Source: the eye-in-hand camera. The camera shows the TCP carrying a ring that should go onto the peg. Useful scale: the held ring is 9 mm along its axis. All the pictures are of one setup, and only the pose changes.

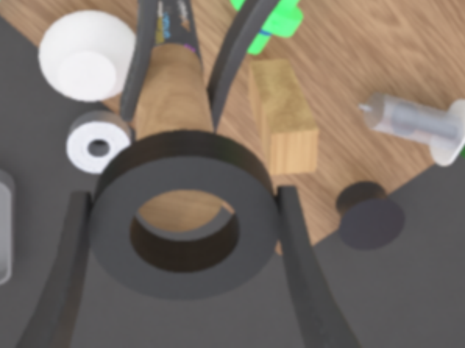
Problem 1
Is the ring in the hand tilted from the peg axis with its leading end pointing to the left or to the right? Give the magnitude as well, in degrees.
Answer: right, 3°
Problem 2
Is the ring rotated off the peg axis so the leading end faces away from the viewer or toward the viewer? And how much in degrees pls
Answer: toward, 2°
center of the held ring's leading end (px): (184, 201)
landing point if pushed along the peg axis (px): (184, 196)

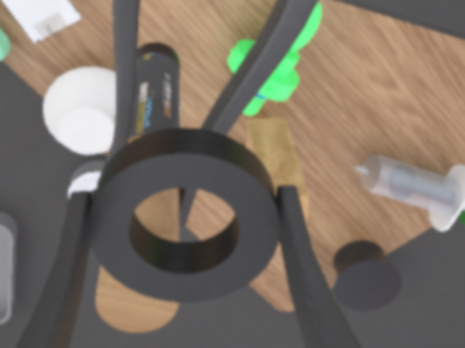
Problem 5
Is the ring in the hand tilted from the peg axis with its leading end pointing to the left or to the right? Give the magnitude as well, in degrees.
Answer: right, 2°
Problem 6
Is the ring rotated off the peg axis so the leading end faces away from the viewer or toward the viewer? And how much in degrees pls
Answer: toward, 2°
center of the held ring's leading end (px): (185, 202)
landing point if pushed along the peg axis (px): (185, 195)

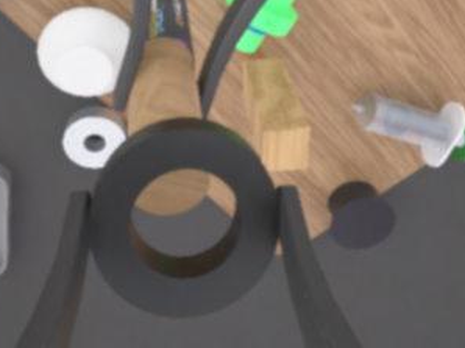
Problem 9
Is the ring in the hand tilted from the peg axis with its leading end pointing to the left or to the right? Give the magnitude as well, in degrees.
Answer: left, 1°
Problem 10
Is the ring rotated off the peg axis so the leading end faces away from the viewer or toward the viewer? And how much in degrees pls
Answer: away, 17°
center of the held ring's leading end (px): (183, 205)
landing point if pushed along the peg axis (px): (181, 178)

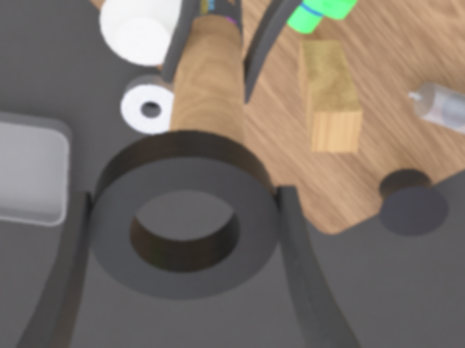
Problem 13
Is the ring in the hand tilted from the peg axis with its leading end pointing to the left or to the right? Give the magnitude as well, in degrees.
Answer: left, 5°
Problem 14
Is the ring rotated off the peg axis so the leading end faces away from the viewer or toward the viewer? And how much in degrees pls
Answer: 0°
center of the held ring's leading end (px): (184, 201)
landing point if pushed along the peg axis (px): (188, 153)
